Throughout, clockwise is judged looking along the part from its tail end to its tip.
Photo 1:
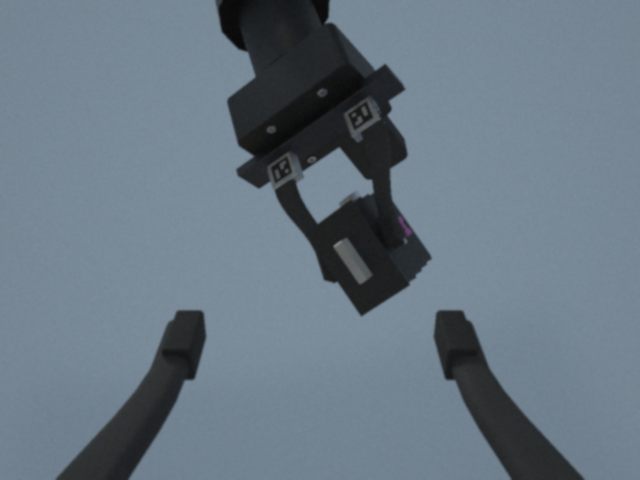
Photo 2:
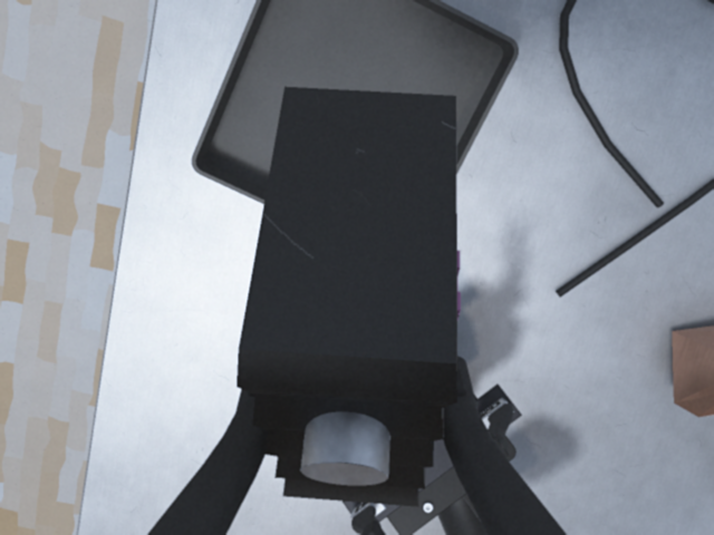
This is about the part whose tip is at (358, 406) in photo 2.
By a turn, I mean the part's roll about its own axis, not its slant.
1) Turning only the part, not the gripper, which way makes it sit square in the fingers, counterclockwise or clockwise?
counterclockwise

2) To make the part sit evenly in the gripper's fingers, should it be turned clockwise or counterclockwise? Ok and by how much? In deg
counterclockwise, 4°
